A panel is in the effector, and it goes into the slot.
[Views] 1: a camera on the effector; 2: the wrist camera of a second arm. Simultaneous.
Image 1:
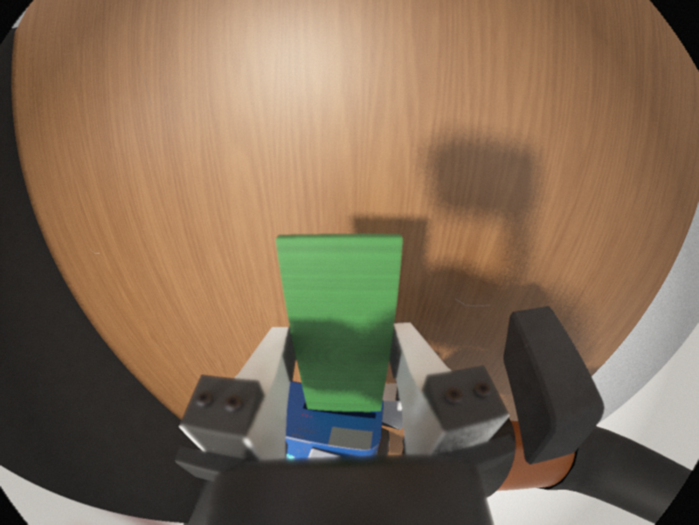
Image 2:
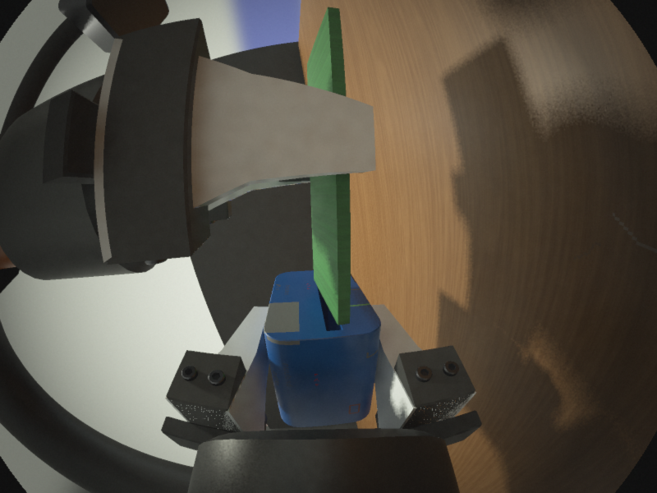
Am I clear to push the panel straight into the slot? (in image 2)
Not yet. Twist the panel 6.6° clockwise, as seen from its tail end. Move the panel 0.5 mm left and 2.6 mm away from the camera. Then push it straight in.

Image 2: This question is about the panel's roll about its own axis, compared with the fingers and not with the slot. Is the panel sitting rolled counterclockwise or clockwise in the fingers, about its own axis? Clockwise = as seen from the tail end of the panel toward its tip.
Clockwise

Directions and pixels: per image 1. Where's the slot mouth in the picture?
[339, 410]

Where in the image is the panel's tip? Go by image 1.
[344, 408]

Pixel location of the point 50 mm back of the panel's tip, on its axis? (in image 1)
[341, 343]

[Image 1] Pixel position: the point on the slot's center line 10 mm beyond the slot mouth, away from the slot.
[338, 401]

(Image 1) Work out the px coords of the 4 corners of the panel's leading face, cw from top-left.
[308, 403], [380, 406], [380, 411], [307, 409]

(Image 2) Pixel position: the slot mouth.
[326, 301]

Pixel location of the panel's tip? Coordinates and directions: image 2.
[328, 297]

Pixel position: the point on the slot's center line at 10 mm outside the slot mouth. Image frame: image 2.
[326, 276]

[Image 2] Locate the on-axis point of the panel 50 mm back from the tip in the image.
[324, 150]

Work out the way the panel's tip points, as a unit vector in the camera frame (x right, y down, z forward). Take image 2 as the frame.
[0.03, 0.97, 0.23]

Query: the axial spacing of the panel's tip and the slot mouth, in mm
2.8 mm

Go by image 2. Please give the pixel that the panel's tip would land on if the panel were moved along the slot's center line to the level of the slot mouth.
[328, 305]

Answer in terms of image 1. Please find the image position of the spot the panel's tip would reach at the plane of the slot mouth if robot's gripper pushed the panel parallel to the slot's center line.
[344, 411]
